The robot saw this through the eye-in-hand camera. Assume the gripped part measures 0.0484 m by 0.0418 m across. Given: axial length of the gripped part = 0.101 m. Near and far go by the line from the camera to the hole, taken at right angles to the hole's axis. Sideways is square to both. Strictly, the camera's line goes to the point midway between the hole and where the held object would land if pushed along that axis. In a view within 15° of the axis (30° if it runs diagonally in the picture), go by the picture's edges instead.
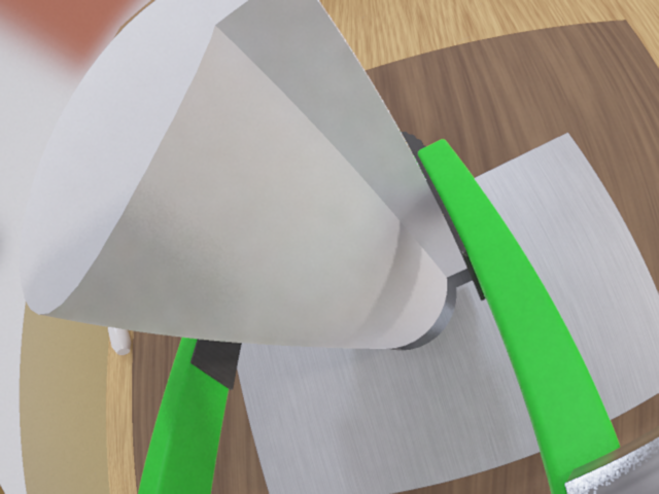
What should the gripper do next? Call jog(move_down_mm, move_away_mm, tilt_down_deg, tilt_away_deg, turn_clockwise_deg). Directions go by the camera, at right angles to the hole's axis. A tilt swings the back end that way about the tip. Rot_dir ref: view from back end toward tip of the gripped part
jog(0.0, -0.4, 0, 0, 0)
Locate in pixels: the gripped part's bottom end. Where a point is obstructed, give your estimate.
[385, 286]
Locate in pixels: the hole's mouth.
[401, 294]
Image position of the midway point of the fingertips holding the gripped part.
[323, 221]
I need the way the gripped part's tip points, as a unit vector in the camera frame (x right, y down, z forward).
[0.46, 0.27, 0.85]
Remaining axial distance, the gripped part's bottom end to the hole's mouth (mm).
18.4 mm
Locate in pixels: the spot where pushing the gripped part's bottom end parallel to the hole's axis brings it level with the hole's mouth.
[400, 294]
